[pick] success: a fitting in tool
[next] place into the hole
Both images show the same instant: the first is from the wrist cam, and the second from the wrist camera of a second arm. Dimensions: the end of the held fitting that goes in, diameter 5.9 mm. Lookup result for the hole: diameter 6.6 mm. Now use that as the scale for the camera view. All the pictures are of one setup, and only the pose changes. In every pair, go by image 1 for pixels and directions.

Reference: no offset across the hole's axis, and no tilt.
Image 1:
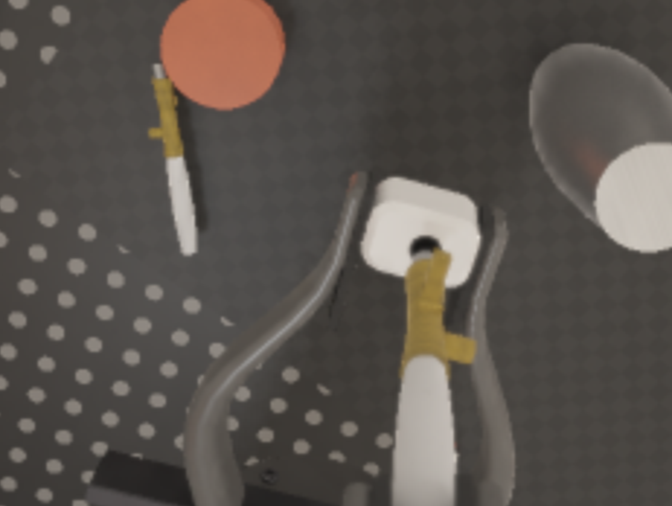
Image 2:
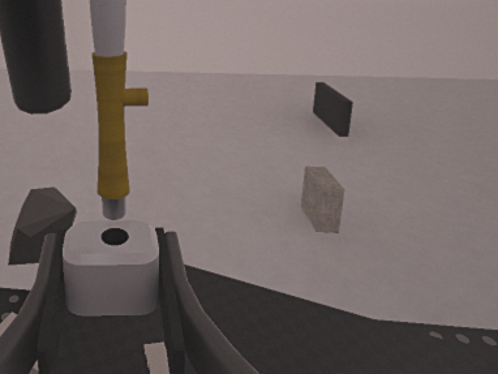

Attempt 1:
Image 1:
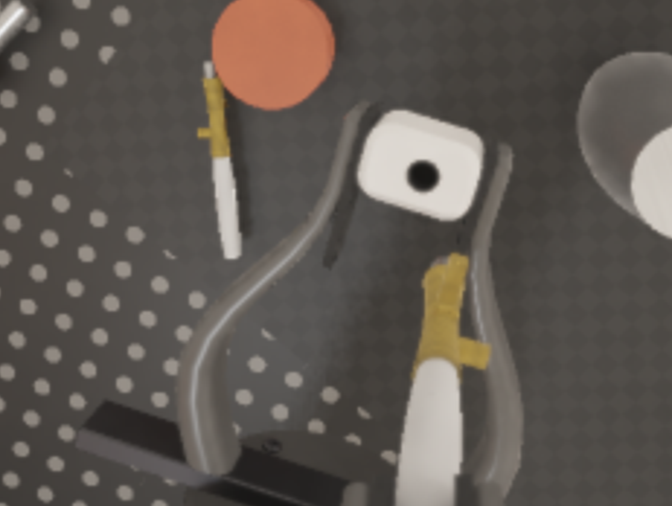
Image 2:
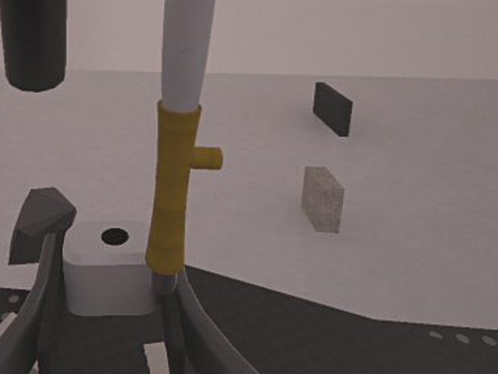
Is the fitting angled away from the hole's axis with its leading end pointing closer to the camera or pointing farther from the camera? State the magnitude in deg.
3.6° closer

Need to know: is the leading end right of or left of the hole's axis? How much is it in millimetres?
10.1 mm right
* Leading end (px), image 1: (445, 269)
